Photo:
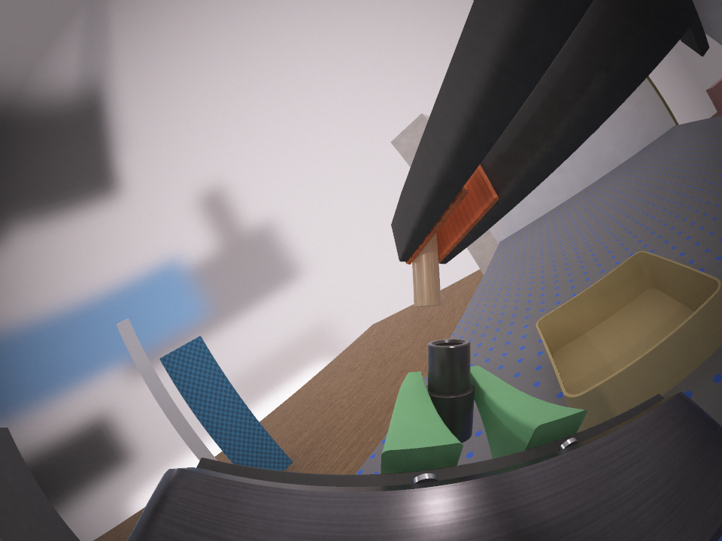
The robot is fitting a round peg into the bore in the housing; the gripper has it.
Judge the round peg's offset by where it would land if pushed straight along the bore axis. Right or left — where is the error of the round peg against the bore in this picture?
Left

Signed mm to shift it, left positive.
-6.7 mm

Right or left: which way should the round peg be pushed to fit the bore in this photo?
It should be pushed to the right.

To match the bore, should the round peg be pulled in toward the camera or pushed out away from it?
Pulled in

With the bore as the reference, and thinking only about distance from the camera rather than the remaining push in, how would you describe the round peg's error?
Further from the camera than the target

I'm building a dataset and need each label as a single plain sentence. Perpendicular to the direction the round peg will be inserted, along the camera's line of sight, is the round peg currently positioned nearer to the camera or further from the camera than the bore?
It is positioned further from the camera.

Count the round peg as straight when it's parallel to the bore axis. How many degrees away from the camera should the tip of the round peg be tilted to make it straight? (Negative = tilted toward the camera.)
5°

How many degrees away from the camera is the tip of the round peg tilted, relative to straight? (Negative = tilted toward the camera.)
-5°

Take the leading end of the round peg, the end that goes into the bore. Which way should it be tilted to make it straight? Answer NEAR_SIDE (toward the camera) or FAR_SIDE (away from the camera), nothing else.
FAR_SIDE
